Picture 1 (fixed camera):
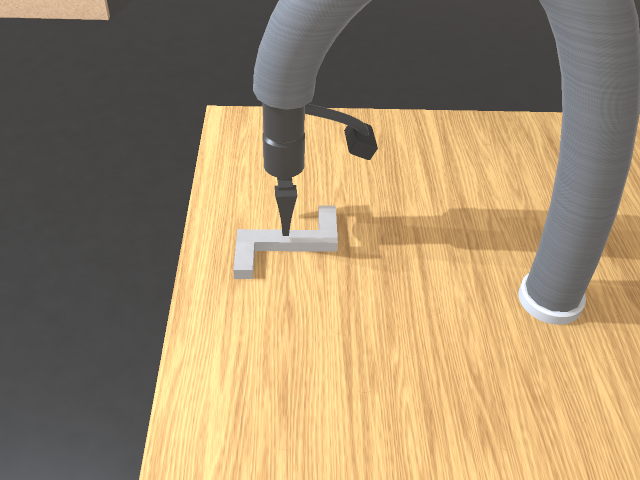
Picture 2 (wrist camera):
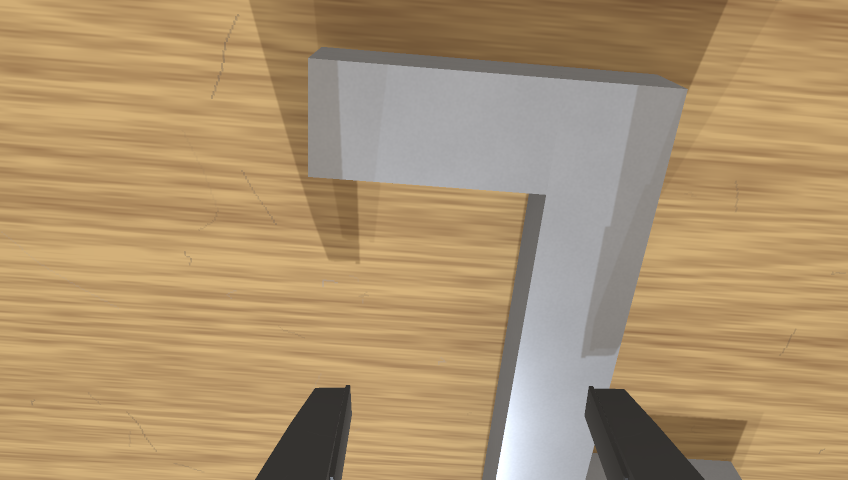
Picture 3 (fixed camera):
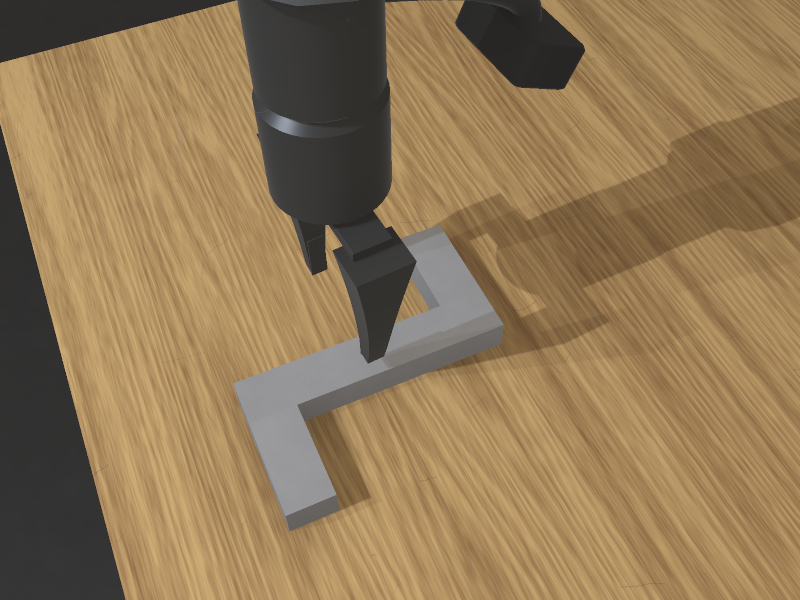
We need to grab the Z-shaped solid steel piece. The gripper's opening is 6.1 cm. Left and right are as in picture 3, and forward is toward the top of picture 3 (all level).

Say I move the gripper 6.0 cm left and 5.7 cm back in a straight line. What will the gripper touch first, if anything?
Nothing
